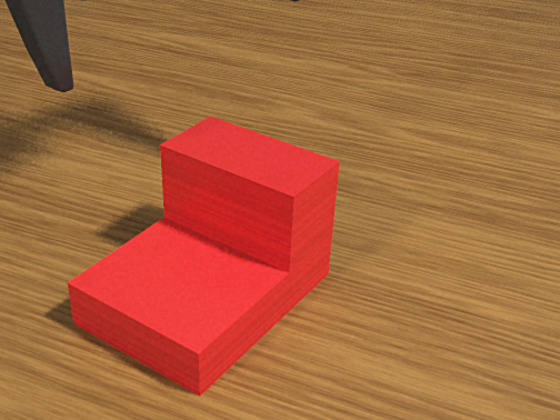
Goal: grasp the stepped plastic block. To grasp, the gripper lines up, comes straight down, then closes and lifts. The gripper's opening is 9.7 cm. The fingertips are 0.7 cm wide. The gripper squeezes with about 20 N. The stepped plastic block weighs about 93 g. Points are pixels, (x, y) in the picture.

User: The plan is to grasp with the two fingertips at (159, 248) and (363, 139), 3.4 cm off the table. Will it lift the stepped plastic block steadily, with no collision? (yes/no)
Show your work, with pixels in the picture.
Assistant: Way in: clear.
The fingers overlap it by 1.2 cm from their tips.
Width at the pads: 2.7 cm
Once gripped, the pads press on it about 10° from head-on.
Weight: about 93 g
Center of mass: (222, 244), 1.7 cm horizontally from the middle of where it's gripped
The pads can hold that.
Answer: yes
